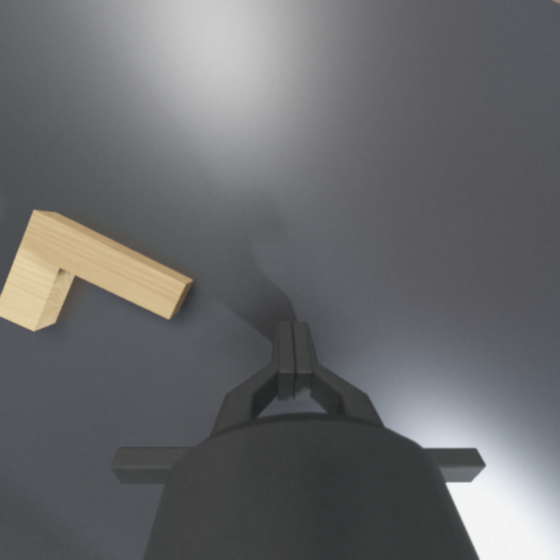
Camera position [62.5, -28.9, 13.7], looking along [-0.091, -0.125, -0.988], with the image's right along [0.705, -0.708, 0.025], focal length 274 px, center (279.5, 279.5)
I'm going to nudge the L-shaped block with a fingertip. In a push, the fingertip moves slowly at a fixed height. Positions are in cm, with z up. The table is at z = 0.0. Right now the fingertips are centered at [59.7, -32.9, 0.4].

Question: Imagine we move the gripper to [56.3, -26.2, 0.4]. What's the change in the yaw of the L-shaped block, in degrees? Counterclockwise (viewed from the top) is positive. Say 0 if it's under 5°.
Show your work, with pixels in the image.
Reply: The push goes from [291, 335] to [144, 290].
In the image, it goes mostly left.
The center of mass is at [88, 272].
The push's line passes through the center of mass.
Pushing left, through the center of mass, slides it with almost no turn.
Answer: 0

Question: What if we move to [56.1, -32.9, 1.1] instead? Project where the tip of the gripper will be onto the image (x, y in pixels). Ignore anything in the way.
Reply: [240, 389]

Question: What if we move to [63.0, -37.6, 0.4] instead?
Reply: [400, 350]
